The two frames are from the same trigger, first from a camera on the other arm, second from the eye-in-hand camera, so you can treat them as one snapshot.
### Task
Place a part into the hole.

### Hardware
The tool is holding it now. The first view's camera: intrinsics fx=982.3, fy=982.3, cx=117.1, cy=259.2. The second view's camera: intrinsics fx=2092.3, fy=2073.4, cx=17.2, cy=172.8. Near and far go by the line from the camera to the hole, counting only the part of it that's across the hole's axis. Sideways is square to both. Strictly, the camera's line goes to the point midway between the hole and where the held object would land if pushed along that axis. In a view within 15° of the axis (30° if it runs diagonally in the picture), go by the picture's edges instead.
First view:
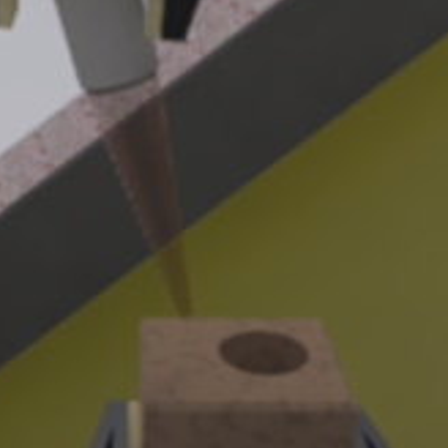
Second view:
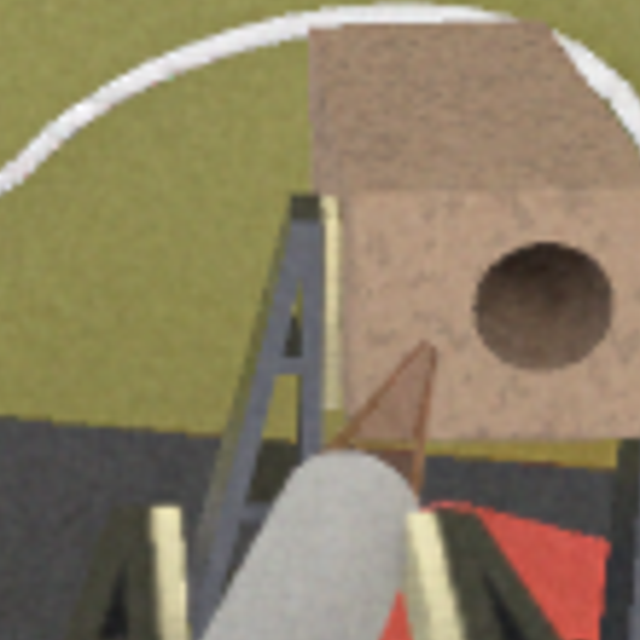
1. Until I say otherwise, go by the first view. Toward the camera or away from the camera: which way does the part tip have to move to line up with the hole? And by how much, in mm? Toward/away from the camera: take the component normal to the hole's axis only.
Away, 2.8 mm
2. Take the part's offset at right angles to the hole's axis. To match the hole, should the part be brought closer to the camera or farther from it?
Farther
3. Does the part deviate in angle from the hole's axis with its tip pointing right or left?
Right
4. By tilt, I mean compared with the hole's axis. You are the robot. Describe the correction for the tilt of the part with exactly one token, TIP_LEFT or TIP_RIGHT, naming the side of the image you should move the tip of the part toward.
TIP_LEFT
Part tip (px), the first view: [186, 314]
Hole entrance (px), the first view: [263, 352]
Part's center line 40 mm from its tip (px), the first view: [108, 35]
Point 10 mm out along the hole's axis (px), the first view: [267, 289]
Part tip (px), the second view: [426, 350]
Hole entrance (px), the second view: [543, 307]
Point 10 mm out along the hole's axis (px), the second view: [561, 348]
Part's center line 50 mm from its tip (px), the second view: [307, 608]
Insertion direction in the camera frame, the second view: [0.07, -0.30, 0.95]
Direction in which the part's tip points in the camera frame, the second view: [0.34, -0.28, 0.90]
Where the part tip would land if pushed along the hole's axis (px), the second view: [418, 323]
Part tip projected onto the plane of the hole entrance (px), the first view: [184, 356]
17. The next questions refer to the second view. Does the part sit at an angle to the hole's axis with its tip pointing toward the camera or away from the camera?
Away
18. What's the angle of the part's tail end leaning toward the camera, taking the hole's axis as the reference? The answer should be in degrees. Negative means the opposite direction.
6
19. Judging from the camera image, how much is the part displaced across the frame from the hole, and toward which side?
11.2 mm toward the left
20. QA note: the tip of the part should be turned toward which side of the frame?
Left
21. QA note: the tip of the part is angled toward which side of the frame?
Right
